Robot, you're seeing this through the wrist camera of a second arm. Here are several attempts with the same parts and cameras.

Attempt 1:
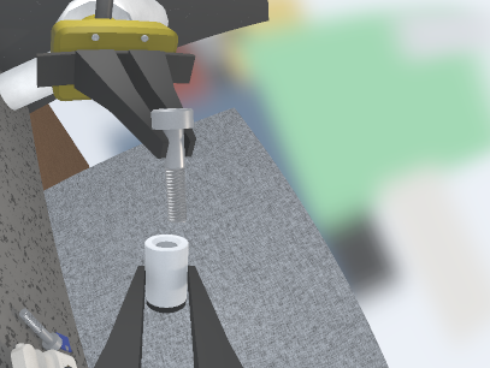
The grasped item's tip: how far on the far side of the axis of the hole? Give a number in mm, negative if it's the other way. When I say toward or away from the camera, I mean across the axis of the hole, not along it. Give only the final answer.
-3.2

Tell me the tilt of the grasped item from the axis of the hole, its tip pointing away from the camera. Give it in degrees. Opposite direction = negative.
0.9

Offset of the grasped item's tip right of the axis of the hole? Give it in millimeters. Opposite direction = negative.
5.3

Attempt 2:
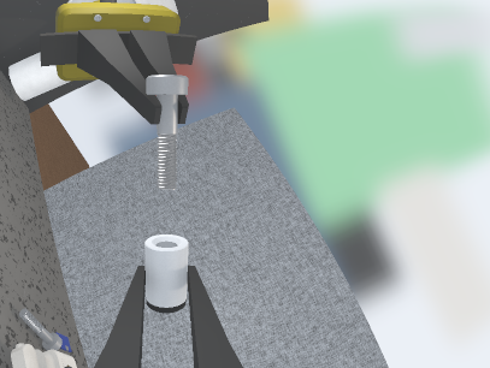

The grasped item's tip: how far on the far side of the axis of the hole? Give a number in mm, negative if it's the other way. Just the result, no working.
0.0

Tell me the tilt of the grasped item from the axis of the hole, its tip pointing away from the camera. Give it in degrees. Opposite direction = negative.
0.0

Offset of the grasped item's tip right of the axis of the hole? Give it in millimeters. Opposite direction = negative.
0.0

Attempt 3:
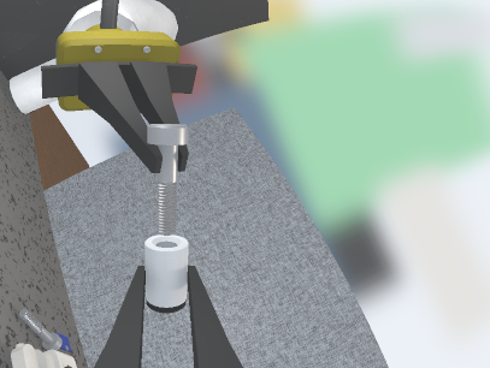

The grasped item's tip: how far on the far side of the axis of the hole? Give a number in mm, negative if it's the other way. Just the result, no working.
0.0

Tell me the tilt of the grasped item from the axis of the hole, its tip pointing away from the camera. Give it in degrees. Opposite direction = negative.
0.0

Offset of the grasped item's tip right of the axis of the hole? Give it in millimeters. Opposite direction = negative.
0.0

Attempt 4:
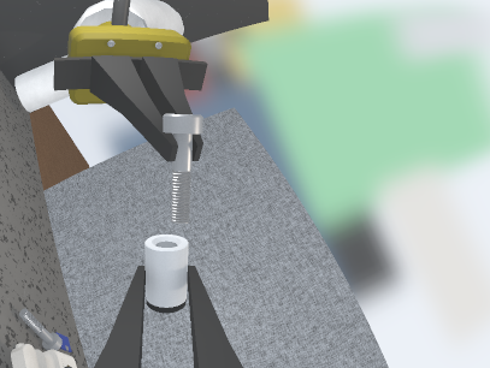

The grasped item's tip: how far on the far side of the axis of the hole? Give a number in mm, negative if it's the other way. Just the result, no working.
3.0

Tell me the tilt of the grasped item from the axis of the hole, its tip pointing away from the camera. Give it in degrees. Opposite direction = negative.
-0.9

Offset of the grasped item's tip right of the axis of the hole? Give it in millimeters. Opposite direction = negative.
6.8

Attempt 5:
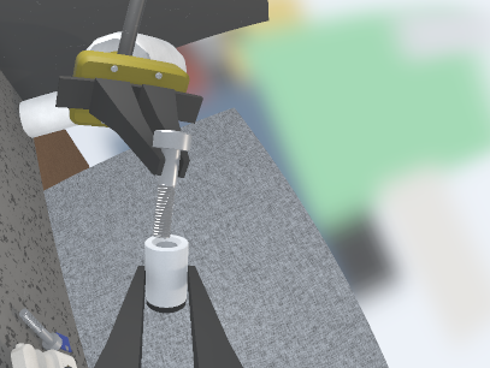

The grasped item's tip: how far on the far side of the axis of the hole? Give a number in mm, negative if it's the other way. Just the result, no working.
3.3

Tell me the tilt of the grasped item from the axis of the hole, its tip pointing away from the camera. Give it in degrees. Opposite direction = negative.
-9.1

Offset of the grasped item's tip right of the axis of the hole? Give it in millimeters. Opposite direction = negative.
-2.9

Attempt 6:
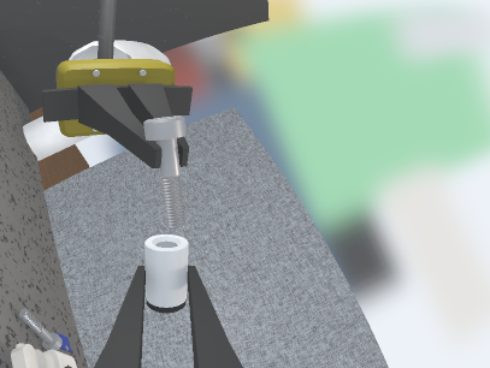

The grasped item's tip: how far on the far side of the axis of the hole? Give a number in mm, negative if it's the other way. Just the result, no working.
0.5

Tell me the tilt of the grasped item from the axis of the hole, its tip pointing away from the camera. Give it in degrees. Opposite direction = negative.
2.2

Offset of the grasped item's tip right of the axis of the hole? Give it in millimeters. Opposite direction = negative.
5.0

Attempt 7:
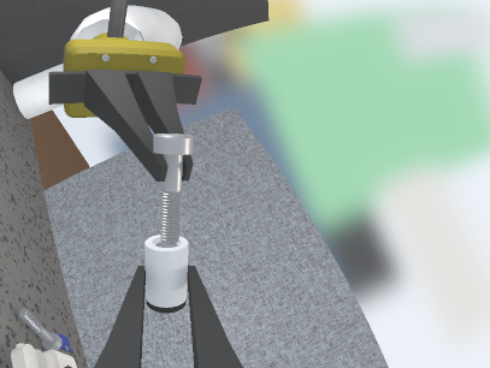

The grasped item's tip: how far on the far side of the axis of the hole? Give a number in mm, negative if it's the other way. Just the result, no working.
1.4

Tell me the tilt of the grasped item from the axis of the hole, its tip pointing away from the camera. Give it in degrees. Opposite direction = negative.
-1.6

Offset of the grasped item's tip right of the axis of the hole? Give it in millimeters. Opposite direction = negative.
1.6
